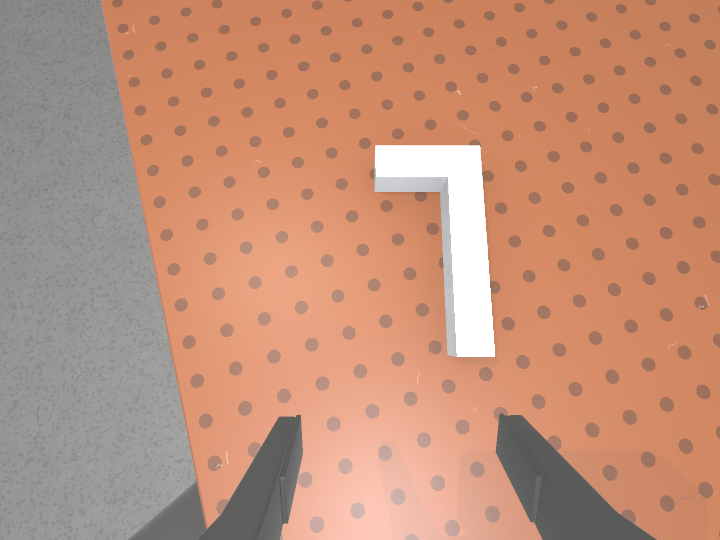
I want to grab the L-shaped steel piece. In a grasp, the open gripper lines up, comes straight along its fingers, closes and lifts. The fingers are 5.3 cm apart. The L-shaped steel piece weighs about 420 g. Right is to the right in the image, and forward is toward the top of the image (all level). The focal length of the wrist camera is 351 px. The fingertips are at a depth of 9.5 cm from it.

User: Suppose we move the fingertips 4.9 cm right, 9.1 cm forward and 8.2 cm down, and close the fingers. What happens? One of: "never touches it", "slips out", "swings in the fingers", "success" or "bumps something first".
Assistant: success

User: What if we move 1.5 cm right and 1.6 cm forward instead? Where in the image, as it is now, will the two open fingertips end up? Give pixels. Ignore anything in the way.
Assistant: [358, 374] and [547, 372]

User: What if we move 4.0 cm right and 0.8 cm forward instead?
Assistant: [449, 405] and [641, 403]

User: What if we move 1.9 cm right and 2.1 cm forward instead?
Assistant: [372, 355] and [559, 353]

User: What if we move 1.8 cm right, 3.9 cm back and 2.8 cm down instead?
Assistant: [366, 539] and [528, 538]
